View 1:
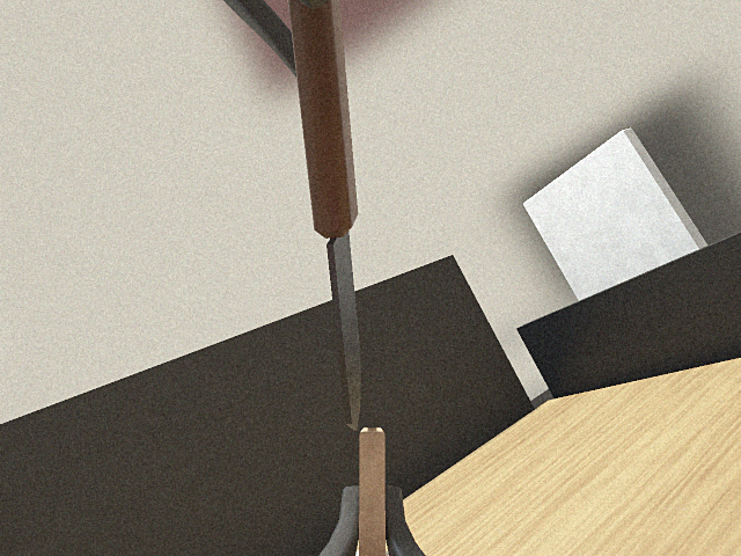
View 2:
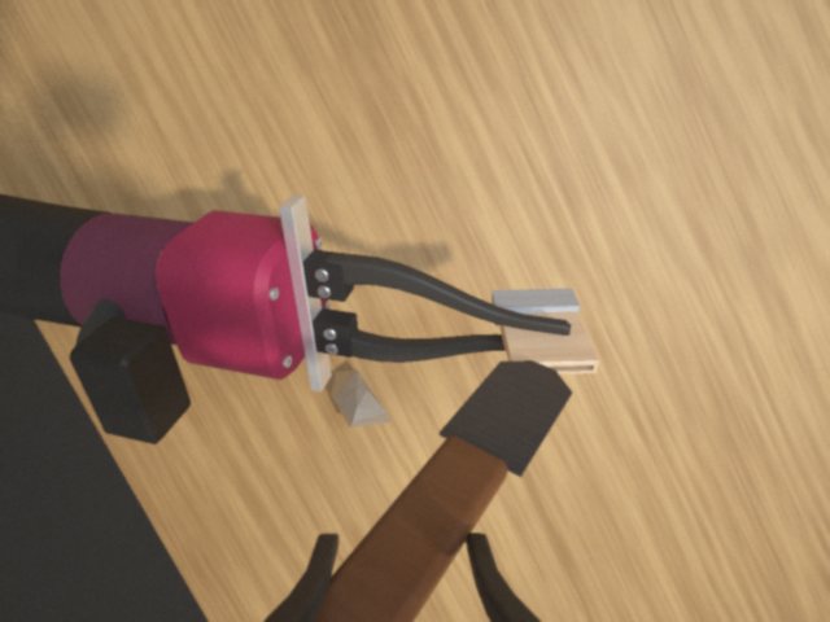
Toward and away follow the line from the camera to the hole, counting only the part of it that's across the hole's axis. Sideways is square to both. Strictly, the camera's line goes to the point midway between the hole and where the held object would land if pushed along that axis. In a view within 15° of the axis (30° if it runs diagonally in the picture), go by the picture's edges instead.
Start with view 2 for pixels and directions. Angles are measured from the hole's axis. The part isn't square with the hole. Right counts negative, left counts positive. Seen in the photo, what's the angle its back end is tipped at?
30°

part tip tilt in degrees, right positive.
30

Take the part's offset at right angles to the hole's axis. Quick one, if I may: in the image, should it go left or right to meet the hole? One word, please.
right

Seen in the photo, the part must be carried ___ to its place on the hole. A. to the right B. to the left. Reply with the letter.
A

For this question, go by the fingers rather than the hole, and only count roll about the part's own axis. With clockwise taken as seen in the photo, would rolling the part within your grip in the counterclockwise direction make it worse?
No

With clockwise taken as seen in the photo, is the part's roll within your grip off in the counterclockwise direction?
No

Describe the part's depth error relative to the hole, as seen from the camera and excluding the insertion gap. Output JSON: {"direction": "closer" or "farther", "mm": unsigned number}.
{"direction": "closer", "mm": 5.3}

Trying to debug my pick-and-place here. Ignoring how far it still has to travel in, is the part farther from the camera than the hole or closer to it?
Closer

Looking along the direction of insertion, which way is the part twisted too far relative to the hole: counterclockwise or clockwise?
clockwise

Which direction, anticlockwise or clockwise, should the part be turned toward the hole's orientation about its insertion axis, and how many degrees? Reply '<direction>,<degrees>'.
anticlockwise,5

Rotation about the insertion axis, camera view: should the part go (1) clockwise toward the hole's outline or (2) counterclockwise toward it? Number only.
2

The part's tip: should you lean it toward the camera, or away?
toward
